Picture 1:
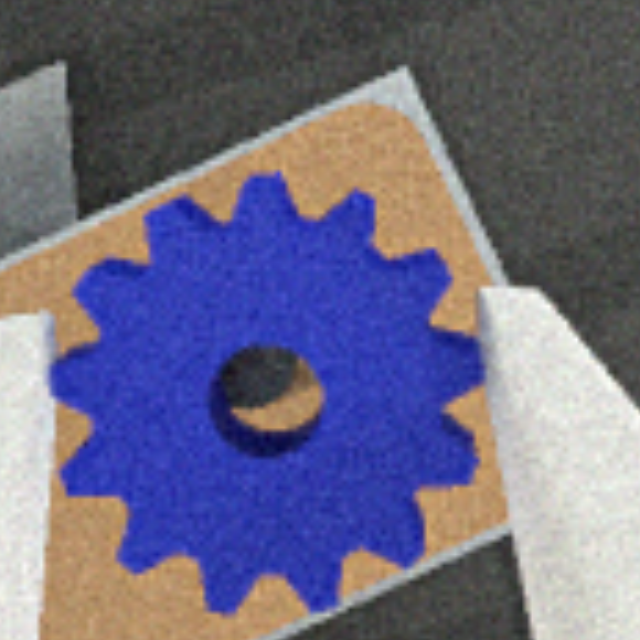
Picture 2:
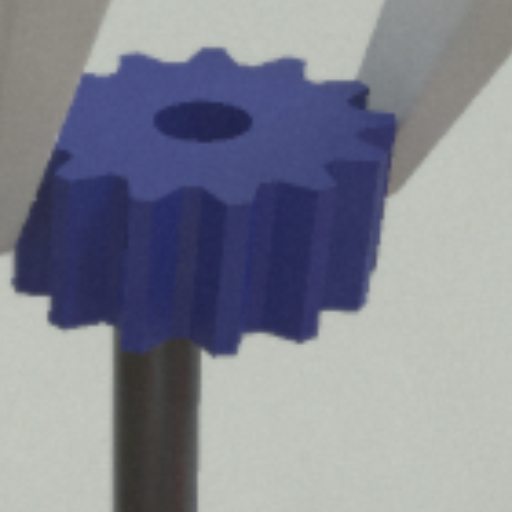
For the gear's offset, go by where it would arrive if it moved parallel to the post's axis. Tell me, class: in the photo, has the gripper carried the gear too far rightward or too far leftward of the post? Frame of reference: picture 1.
It has carried it too far rightward.

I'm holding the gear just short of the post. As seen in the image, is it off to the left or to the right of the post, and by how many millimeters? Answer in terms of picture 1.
To the right, 2.1 mm

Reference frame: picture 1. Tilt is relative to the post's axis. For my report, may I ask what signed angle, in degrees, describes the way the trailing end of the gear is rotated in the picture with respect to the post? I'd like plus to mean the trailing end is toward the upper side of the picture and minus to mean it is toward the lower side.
-6.2°

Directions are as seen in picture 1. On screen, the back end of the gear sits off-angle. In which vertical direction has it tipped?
Down

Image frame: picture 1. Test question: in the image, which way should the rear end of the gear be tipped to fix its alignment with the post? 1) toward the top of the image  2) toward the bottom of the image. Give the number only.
1

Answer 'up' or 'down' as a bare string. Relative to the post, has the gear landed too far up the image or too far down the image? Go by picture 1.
down

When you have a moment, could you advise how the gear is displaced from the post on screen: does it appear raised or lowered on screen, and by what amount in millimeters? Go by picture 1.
Lowered, 1.3 mm
